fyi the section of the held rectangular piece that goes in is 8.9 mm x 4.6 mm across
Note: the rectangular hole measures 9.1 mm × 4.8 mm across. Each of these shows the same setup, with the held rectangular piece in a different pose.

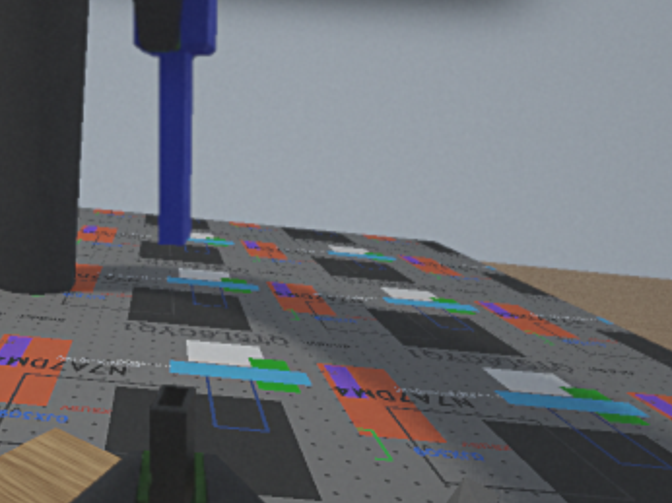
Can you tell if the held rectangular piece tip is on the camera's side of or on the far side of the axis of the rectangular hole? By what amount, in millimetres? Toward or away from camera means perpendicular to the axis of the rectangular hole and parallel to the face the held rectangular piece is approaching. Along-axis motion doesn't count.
0.0 mm
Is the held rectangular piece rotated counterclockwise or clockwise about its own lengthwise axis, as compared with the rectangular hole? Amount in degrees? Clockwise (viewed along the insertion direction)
0°
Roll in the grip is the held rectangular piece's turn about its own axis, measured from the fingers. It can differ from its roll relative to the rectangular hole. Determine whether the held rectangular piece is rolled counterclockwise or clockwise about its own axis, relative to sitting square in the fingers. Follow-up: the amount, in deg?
0°
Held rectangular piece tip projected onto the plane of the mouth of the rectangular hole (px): [173, 396]

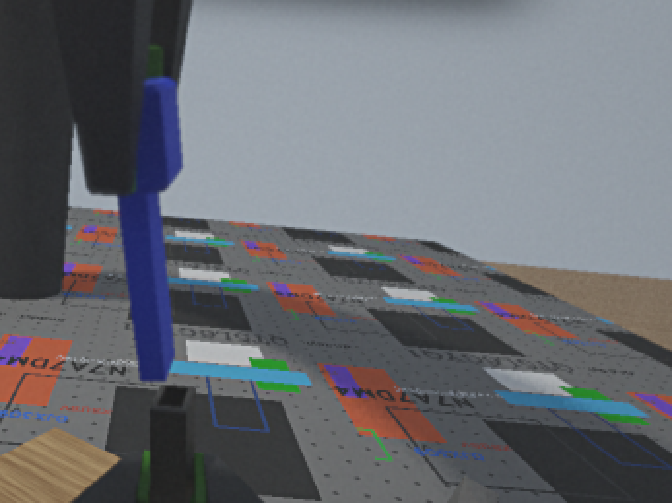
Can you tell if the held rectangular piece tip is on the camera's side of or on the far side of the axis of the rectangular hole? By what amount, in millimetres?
Camera's side, 11.8 mm
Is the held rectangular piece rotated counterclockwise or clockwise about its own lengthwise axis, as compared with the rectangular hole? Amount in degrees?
0°
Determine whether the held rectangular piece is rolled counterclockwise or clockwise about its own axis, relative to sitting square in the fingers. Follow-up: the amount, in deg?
0°
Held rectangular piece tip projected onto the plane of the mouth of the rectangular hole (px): [157, 424]

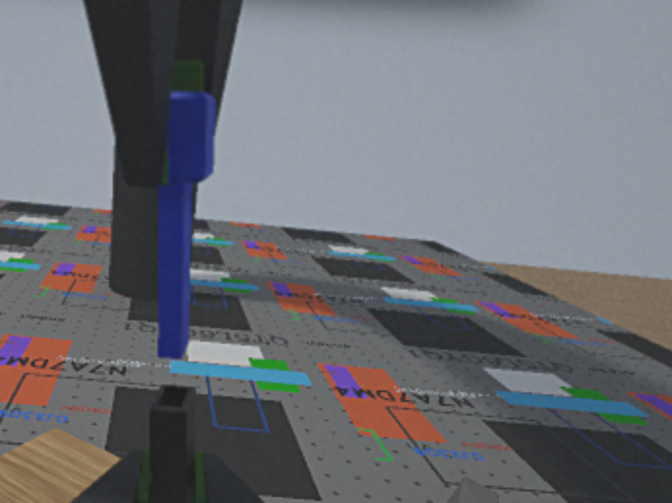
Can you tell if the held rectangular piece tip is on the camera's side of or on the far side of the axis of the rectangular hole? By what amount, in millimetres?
0.0 mm
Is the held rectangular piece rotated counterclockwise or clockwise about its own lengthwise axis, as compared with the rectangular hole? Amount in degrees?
0°
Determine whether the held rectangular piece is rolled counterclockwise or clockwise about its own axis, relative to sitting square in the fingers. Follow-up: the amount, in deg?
Counterclockwise, 14°
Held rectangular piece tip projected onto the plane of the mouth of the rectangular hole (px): [173, 396]
